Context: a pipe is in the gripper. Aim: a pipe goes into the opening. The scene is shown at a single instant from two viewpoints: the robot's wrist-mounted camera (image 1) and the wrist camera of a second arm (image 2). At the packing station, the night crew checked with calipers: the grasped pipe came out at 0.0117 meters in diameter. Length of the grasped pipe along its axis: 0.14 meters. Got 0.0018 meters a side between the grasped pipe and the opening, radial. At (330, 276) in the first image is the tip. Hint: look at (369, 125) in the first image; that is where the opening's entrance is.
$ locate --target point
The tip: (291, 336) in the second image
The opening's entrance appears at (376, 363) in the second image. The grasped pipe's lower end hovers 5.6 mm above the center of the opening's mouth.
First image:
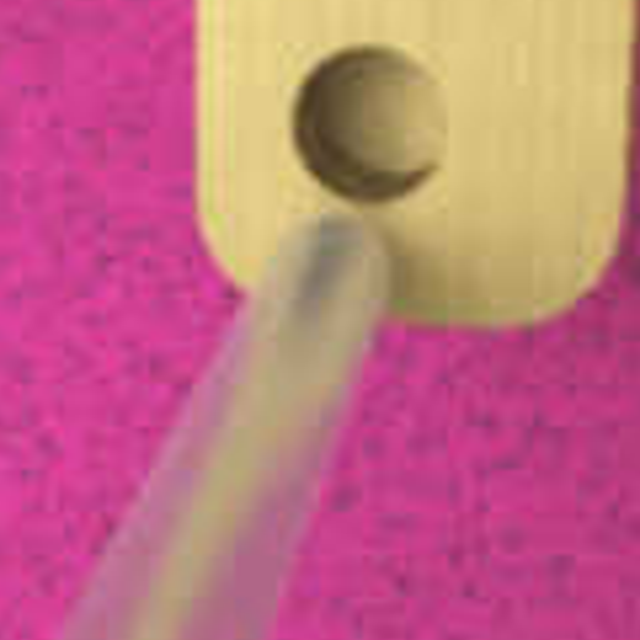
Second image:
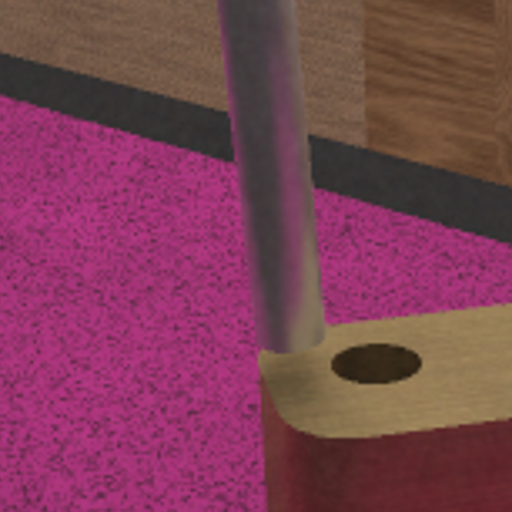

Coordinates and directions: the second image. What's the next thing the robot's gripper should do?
Swing the pipe's back end 3° right and 3° away from the camera, pivoting on its tip. Move the pipe 14.0 mm right. Then slide it straight in.
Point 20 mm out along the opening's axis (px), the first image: (338, 154)
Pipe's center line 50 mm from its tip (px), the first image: (258, 435)
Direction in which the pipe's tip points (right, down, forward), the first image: [0.06, -0.30, 0.95]
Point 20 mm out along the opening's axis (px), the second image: (373, 252)
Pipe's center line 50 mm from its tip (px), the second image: (260, 45)
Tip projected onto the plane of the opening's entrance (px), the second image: (292, 366)
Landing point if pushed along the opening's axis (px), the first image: (338, 265)
